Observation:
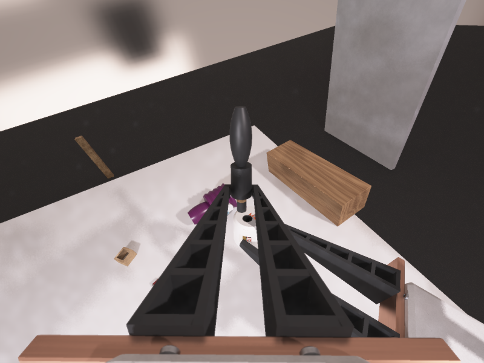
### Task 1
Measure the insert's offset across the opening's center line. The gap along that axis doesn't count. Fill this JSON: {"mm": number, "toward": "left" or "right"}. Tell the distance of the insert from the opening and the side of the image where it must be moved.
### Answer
{"mm": 5.0, "toward": "right"}
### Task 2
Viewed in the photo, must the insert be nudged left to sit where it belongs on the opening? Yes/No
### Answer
No
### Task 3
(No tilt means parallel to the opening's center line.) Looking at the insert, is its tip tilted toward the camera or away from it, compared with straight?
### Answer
toward
